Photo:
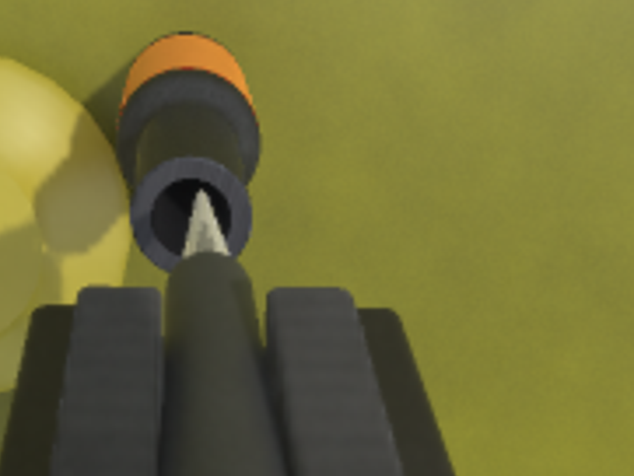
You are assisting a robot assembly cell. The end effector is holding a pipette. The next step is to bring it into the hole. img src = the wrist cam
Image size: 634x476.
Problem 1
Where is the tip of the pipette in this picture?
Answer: (201, 196)
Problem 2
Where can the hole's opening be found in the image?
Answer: (191, 218)
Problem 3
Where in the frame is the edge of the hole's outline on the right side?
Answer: (231, 216)
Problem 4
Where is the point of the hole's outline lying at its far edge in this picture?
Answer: (193, 258)
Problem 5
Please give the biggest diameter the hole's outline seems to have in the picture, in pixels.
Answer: 81
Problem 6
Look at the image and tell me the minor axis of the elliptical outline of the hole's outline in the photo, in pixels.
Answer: 79
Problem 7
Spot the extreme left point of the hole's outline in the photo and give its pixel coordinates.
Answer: (150, 219)
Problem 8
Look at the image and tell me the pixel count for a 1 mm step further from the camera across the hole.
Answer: 7.3
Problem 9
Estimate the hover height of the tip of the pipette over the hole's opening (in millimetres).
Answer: 7.0
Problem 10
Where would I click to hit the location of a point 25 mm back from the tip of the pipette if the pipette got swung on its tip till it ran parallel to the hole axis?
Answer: (207, 275)
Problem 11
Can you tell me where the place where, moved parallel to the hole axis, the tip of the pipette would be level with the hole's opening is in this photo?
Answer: (200, 179)
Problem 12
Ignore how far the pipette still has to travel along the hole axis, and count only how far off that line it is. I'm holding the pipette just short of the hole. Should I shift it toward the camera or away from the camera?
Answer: I should shift it away from the camera.
